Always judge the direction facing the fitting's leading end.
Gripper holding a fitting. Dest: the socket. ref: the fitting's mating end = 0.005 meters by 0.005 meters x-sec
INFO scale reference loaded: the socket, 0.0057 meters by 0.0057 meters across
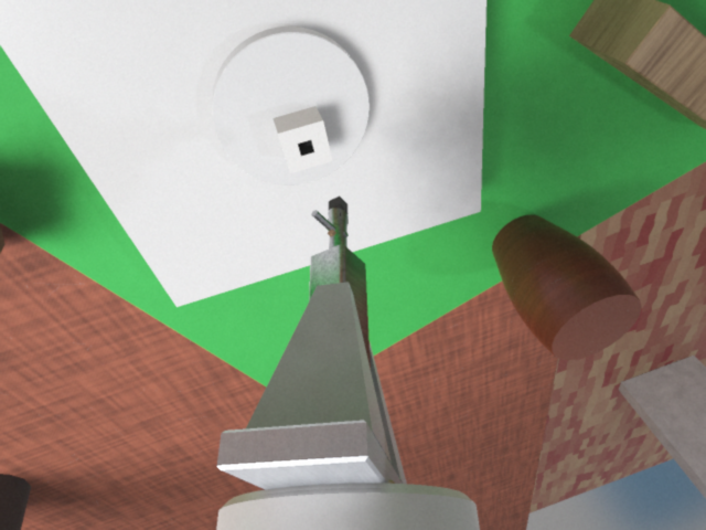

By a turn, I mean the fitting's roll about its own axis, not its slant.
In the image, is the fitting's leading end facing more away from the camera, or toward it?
away
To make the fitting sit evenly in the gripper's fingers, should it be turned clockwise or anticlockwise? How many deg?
22 deg anticlockwise
